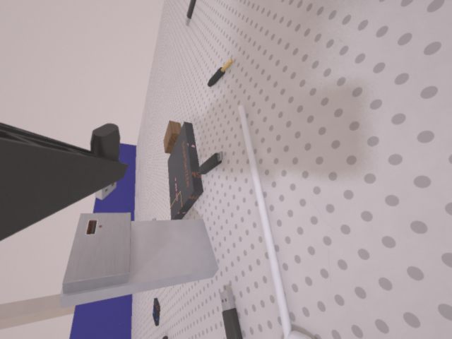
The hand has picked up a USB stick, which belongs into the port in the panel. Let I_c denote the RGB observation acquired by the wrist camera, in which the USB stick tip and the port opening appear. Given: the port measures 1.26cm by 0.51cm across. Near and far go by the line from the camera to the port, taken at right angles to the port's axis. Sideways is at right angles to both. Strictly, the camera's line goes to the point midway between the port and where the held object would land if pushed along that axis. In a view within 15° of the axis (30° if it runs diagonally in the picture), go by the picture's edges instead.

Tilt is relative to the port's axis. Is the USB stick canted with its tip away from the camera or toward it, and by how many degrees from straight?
Tip away from the camera, 6.0°
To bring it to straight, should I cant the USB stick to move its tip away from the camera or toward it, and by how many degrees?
Tip toward the camera, 6.0°
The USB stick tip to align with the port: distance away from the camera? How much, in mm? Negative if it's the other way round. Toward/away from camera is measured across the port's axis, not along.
9.8
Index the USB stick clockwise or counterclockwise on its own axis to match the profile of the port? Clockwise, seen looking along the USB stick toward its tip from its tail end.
counterclockwise
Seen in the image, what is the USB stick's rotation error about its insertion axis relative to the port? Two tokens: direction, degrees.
clockwise 32.8
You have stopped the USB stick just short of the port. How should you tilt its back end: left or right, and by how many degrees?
Right, 3.0°
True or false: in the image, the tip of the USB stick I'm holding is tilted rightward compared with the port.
True
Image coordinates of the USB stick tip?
(106, 191)
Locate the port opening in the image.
(91, 226)
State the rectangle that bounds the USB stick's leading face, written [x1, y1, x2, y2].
[94, 184, 116, 200]
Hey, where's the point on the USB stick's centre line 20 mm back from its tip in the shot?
(106, 168)
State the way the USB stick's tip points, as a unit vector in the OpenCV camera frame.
[-0.37, 0.71, 0.59]
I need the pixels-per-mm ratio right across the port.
1.7
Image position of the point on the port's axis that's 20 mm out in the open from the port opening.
(92, 208)
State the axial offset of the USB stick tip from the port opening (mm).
45.1
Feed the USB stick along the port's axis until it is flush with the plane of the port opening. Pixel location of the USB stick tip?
(102, 237)
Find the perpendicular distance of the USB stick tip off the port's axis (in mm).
11.8
